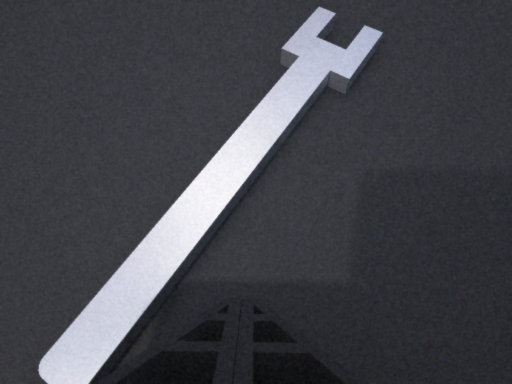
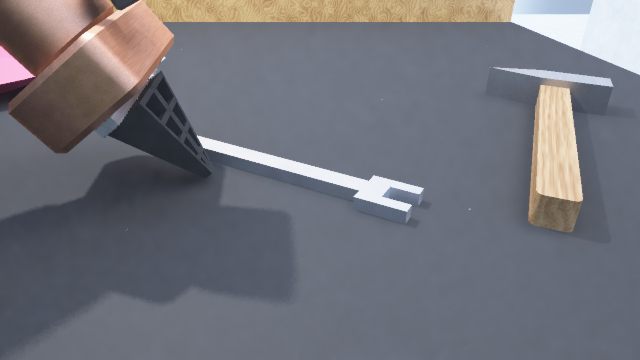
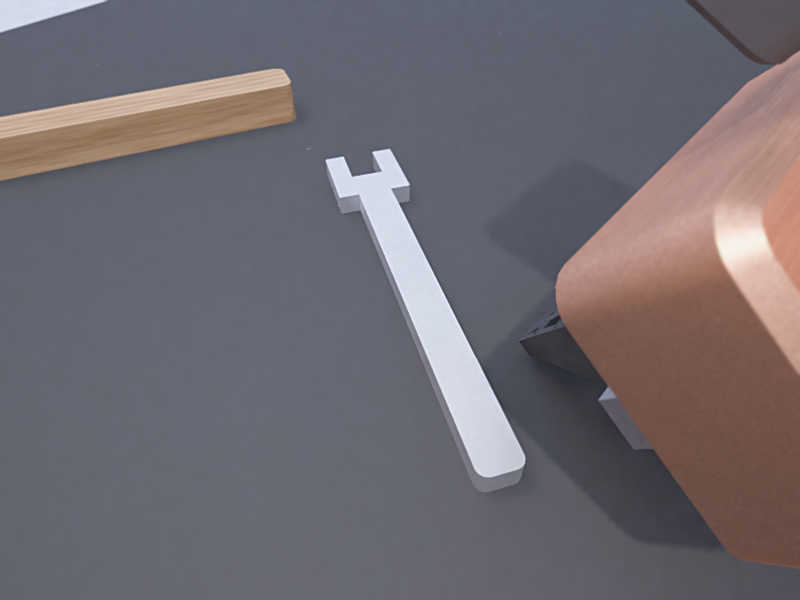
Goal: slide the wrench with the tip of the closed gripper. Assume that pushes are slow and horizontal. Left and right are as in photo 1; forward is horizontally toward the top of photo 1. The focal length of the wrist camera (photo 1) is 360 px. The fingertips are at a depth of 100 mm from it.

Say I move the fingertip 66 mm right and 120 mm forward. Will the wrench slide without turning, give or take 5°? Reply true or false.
true

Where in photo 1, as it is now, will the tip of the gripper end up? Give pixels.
(397, 22)
